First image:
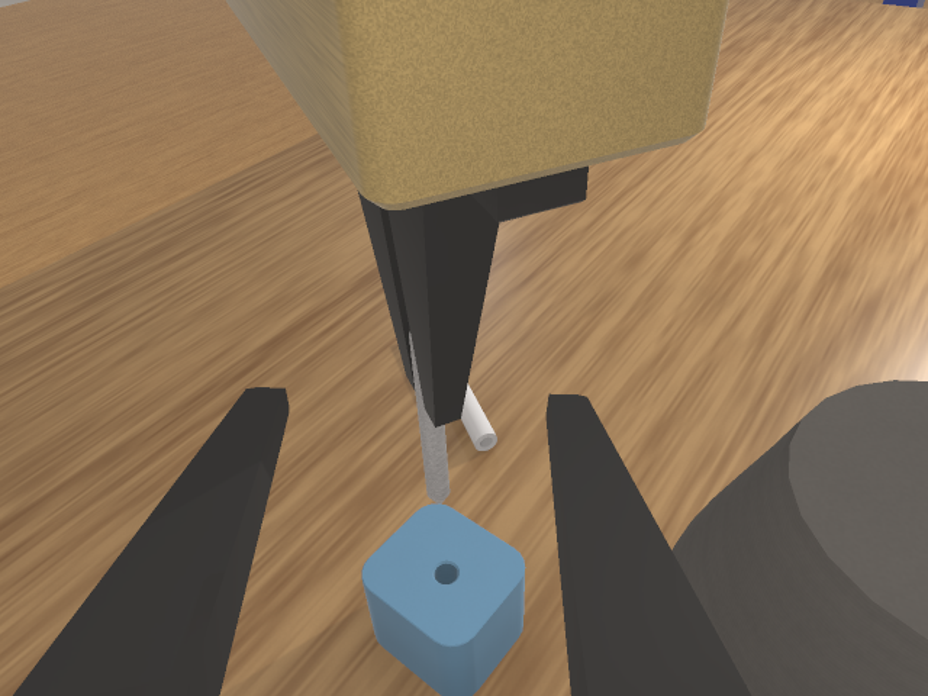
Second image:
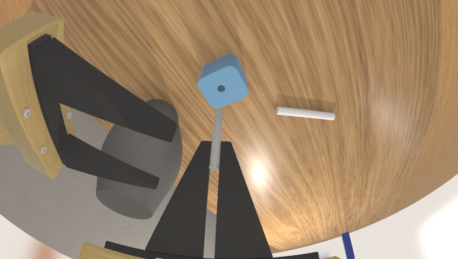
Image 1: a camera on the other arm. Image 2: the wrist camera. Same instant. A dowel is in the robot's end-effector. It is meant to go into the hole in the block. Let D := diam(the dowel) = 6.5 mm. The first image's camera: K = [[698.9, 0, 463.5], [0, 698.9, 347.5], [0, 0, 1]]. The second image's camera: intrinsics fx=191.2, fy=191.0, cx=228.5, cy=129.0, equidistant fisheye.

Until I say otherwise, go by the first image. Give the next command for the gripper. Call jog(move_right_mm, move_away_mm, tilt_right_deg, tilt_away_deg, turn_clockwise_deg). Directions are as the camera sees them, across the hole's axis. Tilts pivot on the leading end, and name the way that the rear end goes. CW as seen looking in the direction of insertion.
jog(-0.1, -0.1, 0, 0, 0)
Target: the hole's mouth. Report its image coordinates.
x=445, y=572
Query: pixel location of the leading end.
x=439, y=500
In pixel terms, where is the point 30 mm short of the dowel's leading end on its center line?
x=432, y=426
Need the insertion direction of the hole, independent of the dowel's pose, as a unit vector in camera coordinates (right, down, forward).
[0.04, 0.77, 0.64]
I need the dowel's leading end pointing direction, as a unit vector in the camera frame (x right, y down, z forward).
[0.04, 0.77, 0.64]
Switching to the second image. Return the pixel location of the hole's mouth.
x=221, y=88
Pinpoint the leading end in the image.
x=219, y=109
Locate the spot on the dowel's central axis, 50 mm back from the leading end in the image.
x=215, y=155
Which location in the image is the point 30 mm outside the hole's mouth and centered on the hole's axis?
x=219, y=105
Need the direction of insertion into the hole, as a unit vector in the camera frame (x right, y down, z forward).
[0.01, -0.66, 0.75]
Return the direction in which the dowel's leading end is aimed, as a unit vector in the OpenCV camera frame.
[0.01, -0.66, 0.75]
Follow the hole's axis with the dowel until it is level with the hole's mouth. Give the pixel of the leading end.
x=221, y=88
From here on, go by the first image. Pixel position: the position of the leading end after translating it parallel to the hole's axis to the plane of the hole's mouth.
x=446, y=572
